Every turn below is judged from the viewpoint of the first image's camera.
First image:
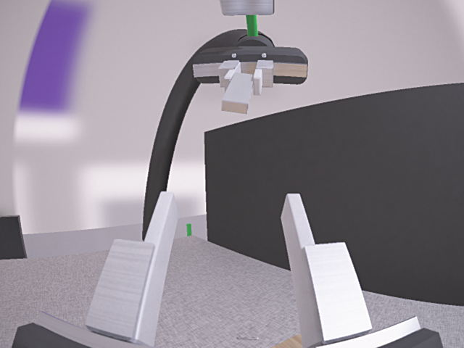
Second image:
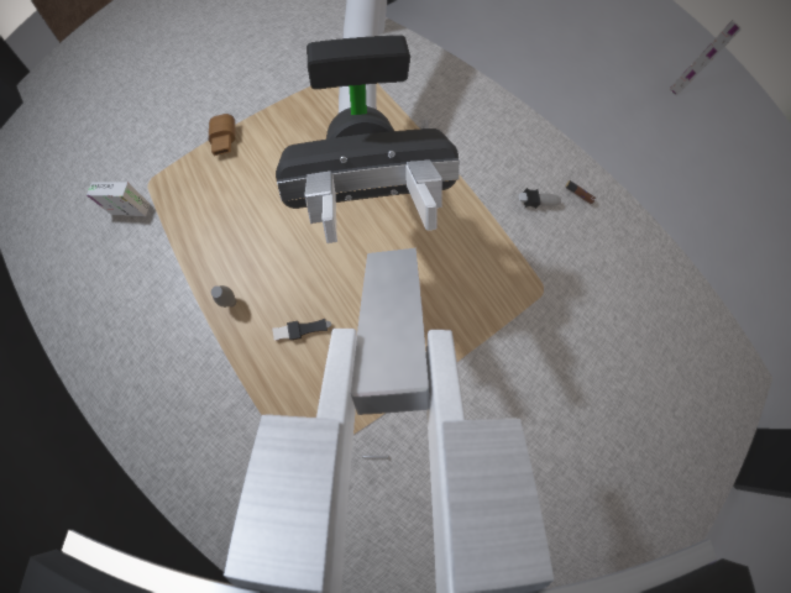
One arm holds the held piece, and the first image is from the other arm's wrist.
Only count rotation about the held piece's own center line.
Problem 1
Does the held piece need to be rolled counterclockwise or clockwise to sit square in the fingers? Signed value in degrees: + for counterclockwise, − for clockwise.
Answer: 8
